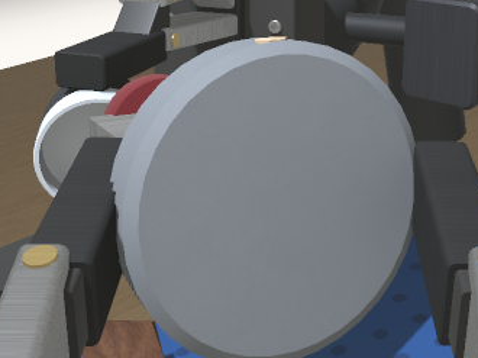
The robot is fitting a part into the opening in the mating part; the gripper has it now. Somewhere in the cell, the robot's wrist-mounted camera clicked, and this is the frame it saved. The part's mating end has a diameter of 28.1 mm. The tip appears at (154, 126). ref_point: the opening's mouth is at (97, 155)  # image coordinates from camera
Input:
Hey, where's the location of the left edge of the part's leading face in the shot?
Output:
(102, 130)
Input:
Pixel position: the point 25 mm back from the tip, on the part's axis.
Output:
(182, 142)
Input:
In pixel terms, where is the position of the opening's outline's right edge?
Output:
(154, 152)
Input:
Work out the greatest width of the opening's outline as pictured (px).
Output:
116
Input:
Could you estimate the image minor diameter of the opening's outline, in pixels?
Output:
104
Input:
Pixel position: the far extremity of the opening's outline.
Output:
(98, 207)
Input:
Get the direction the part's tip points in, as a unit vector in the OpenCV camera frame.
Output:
[-0.47, -0.02, 0.88]
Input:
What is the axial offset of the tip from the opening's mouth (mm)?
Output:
7
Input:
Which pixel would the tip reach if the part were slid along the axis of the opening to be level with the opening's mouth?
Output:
(153, 118)
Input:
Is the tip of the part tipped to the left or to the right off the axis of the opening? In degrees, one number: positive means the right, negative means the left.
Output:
-13
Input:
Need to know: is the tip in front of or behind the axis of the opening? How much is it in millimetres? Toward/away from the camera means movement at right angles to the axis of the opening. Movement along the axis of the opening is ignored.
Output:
10 mm in front
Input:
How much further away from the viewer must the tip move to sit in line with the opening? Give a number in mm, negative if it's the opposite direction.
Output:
+10
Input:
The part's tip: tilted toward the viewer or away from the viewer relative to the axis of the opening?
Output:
away
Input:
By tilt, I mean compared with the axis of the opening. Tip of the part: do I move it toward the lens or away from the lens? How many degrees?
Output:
Toward the lens, 10°
